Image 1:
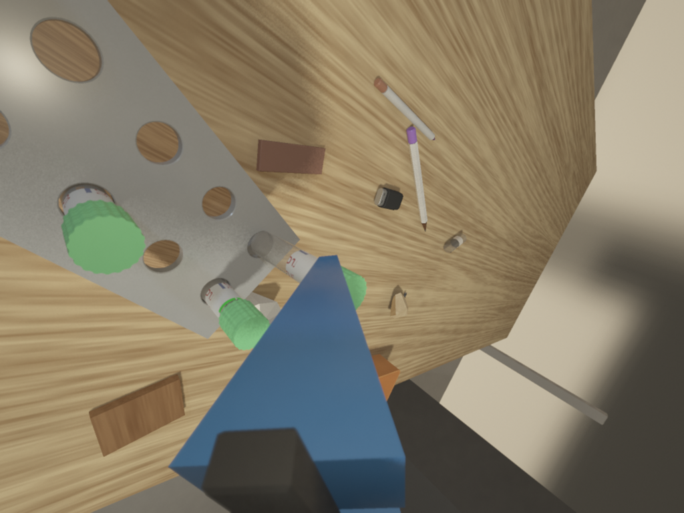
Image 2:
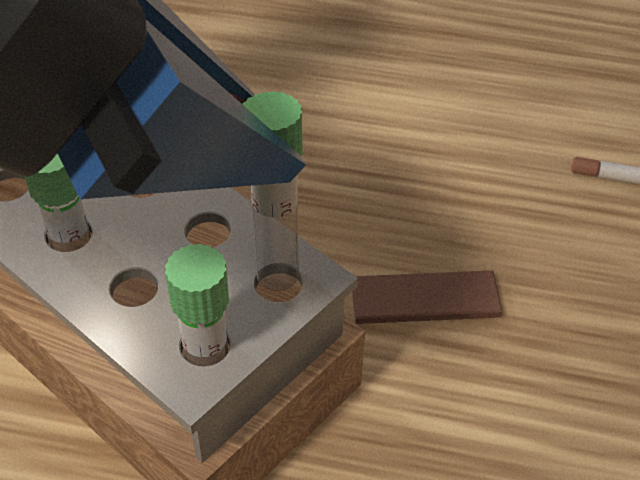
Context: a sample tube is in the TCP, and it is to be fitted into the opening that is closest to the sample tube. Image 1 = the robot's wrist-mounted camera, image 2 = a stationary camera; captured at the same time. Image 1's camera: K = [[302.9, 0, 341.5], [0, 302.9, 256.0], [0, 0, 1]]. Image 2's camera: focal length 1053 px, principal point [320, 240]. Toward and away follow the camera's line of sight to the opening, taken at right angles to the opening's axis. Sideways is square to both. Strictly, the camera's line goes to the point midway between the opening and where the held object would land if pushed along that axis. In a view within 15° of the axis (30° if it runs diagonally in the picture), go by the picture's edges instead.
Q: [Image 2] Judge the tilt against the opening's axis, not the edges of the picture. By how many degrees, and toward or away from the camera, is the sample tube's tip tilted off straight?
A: 4 degrees, toward the camera.
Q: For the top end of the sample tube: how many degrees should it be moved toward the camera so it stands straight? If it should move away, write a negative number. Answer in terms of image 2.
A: +4°
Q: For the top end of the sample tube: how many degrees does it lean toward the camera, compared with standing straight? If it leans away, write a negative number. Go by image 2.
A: -4°
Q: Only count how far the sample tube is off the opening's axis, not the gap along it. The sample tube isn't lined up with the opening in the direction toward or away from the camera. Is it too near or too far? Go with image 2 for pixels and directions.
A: Too far
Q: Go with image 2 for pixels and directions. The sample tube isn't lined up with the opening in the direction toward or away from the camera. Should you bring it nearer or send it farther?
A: Nearer
